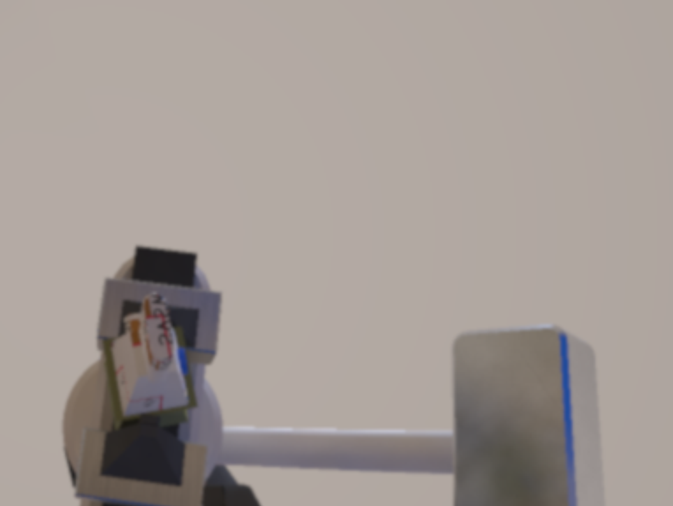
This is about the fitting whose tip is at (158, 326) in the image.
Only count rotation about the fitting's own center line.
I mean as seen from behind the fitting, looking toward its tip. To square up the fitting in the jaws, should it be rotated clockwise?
no

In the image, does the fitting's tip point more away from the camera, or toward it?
toward
